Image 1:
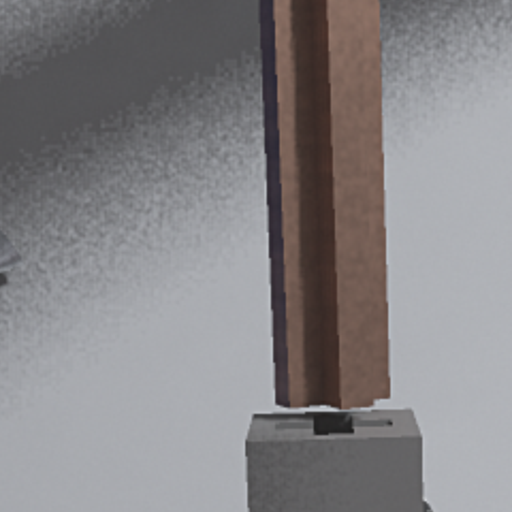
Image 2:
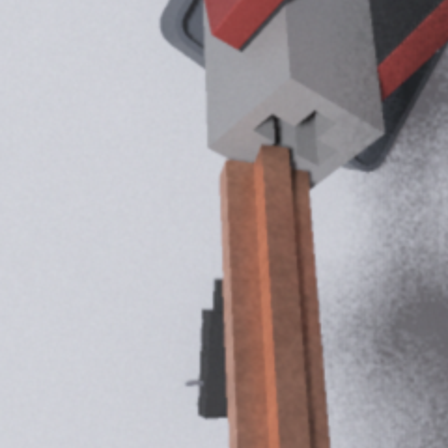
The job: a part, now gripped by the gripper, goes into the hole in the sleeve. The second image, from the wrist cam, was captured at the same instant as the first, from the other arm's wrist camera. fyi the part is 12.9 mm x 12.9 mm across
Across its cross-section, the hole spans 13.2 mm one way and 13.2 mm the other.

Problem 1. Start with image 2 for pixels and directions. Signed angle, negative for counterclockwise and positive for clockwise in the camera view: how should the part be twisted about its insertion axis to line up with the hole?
25°
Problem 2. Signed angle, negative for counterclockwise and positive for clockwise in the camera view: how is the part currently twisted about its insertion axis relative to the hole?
-25°
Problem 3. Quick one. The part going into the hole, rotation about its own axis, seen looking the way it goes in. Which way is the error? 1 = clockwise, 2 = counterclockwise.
2
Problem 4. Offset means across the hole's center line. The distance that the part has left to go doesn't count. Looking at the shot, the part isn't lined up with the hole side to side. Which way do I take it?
Right
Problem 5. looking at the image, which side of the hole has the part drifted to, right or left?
left
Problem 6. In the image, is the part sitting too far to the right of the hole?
No
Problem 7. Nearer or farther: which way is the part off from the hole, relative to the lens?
Farther
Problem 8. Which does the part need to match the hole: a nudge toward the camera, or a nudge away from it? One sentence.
It needs a nudge toward the camera.
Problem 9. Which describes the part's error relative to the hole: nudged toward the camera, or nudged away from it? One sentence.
It's nudged away from the camera.
